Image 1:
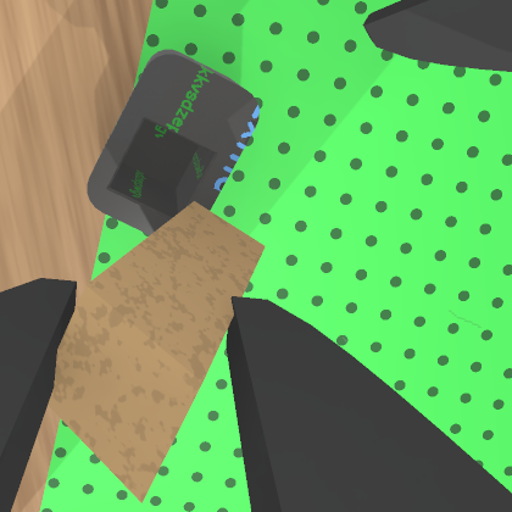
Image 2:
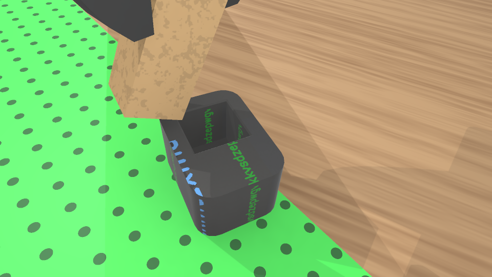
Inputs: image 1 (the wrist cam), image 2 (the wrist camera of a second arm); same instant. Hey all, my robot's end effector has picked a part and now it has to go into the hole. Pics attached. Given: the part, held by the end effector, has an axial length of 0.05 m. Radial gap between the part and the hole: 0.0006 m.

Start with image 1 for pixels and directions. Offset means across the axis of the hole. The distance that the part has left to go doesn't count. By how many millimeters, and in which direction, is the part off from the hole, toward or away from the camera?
22.0 mm away from the camera
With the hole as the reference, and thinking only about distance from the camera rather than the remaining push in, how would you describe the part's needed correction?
Closer to the camera
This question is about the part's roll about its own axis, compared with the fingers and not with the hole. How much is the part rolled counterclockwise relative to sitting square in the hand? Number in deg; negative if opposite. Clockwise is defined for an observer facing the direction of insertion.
-20.0
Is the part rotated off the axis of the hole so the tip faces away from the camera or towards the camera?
away
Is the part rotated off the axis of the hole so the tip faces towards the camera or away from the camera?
away
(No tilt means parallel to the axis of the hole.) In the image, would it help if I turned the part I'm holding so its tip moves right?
No
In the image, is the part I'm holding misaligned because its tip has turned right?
Yes
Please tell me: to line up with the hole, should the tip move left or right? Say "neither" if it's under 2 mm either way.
left
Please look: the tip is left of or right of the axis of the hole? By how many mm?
right, 10.6 mm
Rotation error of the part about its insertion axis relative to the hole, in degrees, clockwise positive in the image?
-3.4
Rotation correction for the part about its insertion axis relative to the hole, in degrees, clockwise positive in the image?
+3.4
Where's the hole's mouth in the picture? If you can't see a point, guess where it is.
(161, 171)
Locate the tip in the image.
(212, 256)
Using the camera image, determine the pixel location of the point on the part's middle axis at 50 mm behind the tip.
(113, 388)
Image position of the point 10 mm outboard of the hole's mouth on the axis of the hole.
(161, 185)
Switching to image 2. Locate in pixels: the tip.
(145, 102)
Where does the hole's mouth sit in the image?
(211, 124)
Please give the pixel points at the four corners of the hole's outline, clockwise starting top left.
(175, 114), (226, 100), (250, 134), (194, 153)
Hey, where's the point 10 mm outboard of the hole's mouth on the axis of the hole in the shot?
(211, 104)
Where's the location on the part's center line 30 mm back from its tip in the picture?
(168, 24)
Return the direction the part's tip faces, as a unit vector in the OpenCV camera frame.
[-0.41, 0.79, 0.46]
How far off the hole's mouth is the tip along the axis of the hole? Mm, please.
9.0 mm
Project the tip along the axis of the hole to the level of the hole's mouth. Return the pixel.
(149, 119)
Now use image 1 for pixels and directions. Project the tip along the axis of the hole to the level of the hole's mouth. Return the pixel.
(208, 238)
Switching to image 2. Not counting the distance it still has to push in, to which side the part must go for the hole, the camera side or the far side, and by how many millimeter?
To the camera side, 6.8 mm.
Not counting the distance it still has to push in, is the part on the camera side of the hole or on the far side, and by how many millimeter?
On the far side, 6.8 mm.
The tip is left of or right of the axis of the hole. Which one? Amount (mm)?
left, 23.4 mm
